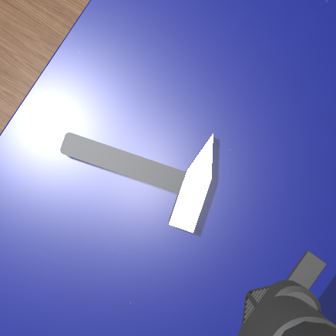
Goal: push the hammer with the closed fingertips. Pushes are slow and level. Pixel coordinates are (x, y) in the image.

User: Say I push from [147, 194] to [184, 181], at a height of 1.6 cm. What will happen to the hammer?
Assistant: It slides, and turns clockwise by about 25° (seen from above).
